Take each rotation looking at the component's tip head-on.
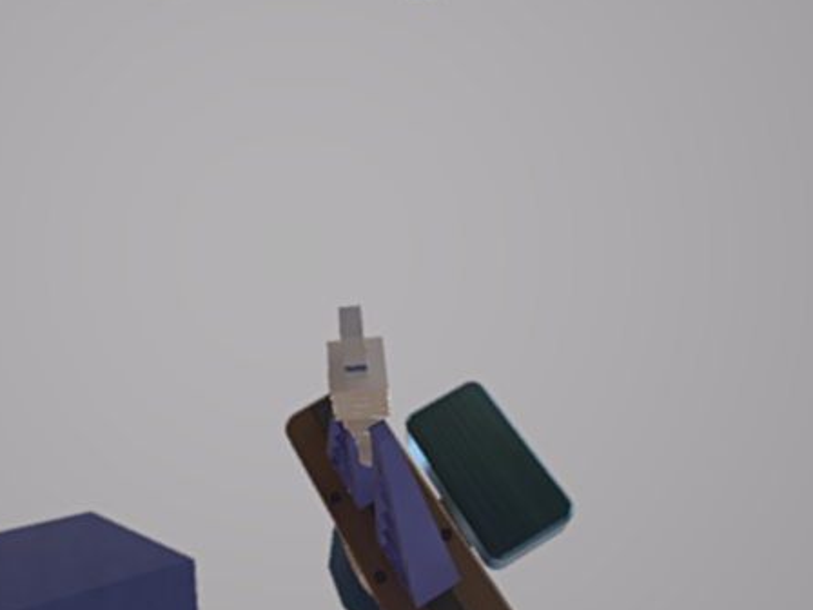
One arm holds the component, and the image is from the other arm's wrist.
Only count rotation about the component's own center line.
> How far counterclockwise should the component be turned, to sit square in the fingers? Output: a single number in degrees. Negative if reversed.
27
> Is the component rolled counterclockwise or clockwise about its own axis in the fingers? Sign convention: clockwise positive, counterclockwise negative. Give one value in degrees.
27
